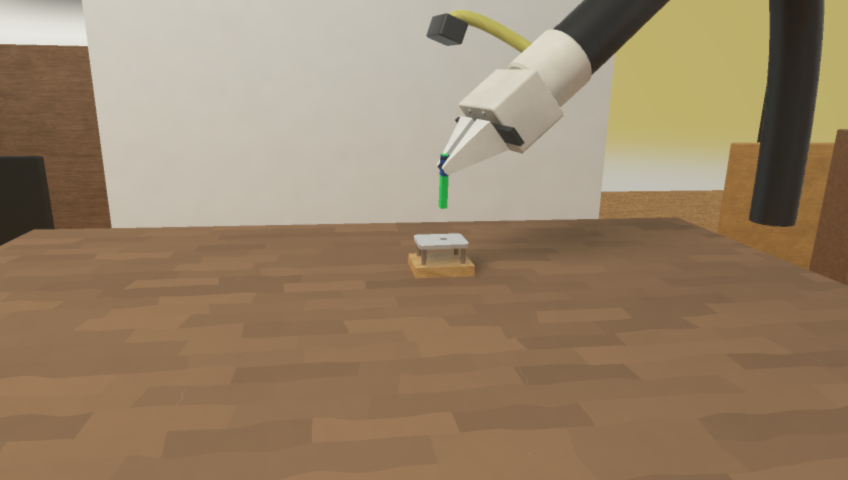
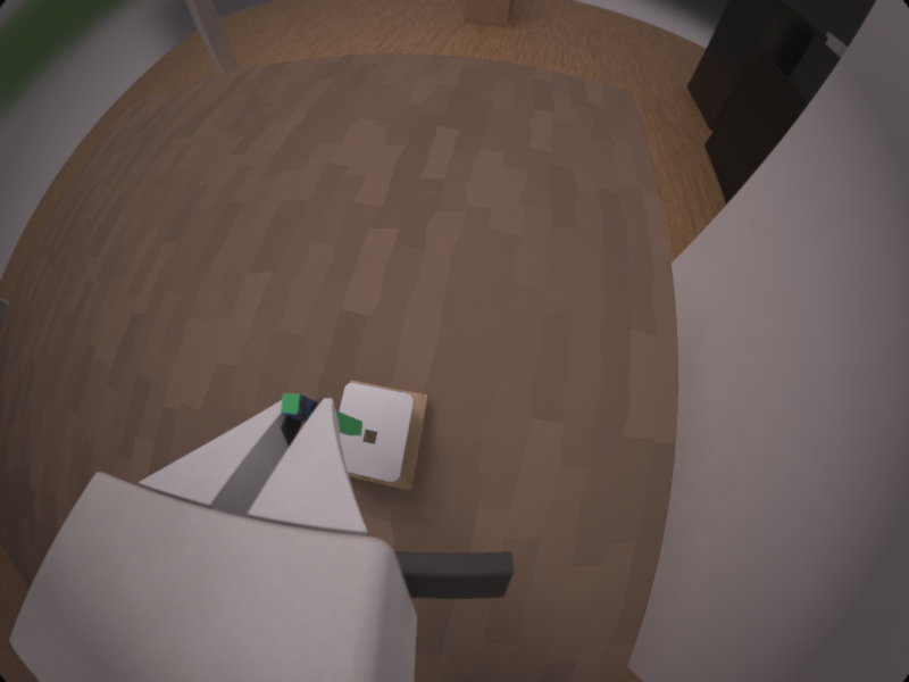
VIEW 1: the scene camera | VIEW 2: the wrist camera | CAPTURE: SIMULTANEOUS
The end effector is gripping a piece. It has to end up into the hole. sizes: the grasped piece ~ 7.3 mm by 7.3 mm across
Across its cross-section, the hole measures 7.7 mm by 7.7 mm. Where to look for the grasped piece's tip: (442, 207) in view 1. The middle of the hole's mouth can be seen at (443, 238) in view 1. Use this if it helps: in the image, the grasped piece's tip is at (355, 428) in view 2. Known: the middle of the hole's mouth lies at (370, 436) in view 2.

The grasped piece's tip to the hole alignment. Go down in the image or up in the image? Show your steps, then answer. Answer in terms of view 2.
Tip at (355, 428), hole at (370, 436)
Gap along the axis ≈ 34.6 mm
Pushed straight in, it lands at (370, 433)
Its miss has a component of 3.0 px up in the image
Scale that way ≈ 1.69 px/mm
Offset = 3.0 / 1.69 = 1.8 mm
=> down
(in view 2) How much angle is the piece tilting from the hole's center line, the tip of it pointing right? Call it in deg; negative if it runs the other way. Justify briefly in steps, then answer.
Tip at (355, 428)
50 mm back along its center line: (302, 408)
If it were straight, that would be at (319, 415)
The difference has a component of 18.3 px left
At about 2.52 px/mm, that's 18.3 / 2.52 = 7.3 mm
Its tail end leans asin(7.3 / 50) = 8° that way, so its tip points right
=> 8
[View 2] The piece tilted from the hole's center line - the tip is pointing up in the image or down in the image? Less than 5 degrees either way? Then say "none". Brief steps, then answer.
Tip at (355, 428)
50 mm back along its center line: (302, 408)
If it were straight, that would be at (319, 415)
The difference has a component of 6.0 px up in the image
At about 2.76 px/mm, that's 6.0 / 2.76 = 2.2 mm
Its tail end leans asin(2.2 / 50) = 3° that way, so its tip points down in the image
=> none
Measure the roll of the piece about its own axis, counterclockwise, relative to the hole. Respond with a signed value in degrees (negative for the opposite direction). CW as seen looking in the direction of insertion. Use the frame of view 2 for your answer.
10
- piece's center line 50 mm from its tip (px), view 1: (444, 162)
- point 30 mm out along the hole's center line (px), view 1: (444, 211)
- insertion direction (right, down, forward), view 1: [-0.02, 0.96, 0.26]
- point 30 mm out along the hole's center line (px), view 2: (357, 432)
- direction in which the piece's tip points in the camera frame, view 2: [0.13, 0.37, 0.92]
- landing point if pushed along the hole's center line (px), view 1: (442, 238)
